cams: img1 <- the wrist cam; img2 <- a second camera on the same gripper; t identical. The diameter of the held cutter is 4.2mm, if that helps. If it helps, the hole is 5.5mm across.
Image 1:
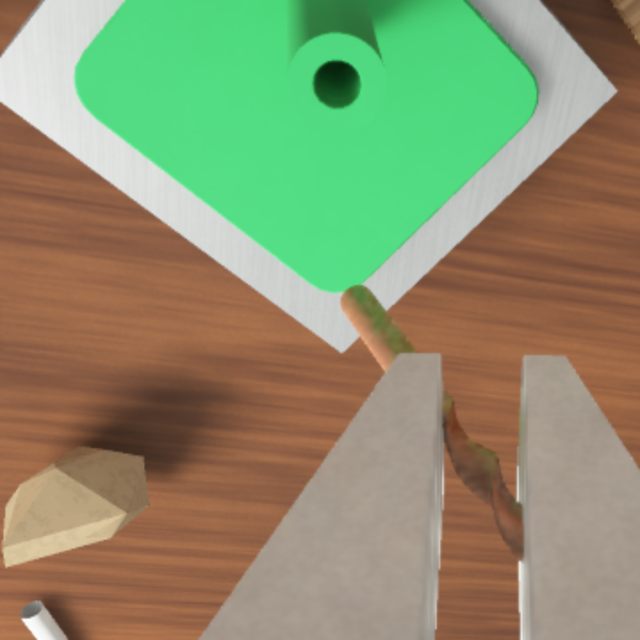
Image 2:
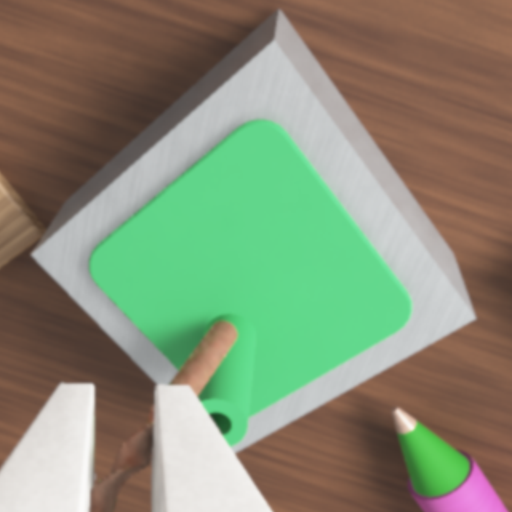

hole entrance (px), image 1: (337, 84)
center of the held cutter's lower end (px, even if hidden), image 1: (355, 299)
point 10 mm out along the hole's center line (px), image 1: (342, 115)
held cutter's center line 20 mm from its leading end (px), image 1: (415, 381)
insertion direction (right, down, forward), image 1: [-0.17, -0.59, 0.79]
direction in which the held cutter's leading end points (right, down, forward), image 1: [-0.42, -0.53, 0.73]
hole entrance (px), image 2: (216, 424)
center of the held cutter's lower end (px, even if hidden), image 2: (225, 331)
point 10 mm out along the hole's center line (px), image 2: (211, 459)
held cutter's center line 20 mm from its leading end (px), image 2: (175, 399)
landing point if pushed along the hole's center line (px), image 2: (228, 309)
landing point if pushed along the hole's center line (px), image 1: (351, 271)
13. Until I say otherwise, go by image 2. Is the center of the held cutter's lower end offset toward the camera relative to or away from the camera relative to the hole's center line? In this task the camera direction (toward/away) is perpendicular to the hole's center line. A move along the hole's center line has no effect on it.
toward
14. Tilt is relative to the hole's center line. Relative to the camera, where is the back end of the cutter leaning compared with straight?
Away from the camera
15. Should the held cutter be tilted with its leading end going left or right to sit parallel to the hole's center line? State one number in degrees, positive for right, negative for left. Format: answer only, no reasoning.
-15
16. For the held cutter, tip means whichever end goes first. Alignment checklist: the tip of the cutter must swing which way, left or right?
left
